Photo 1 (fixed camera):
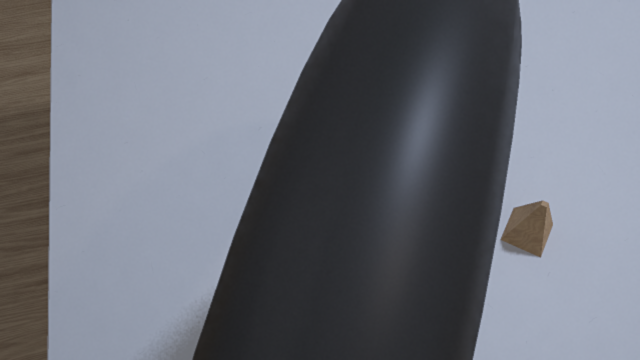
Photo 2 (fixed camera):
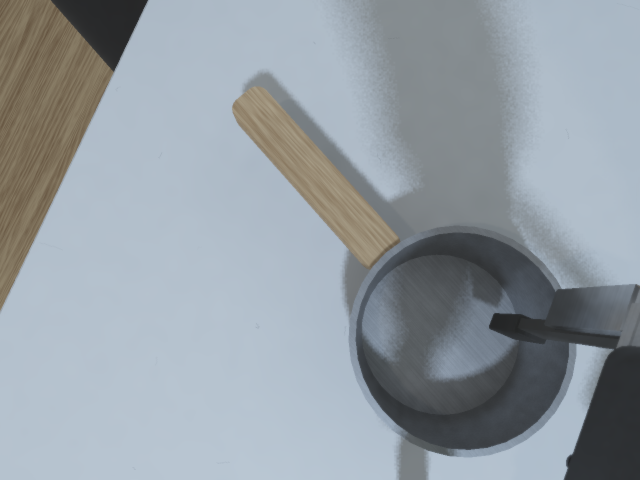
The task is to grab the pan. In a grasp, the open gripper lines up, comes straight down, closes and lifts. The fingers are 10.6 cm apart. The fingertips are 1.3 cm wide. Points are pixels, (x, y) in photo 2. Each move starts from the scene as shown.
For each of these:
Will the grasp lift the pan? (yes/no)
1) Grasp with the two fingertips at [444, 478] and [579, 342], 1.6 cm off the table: no
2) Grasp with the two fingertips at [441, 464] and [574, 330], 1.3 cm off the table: no
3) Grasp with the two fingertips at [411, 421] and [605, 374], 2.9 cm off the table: no
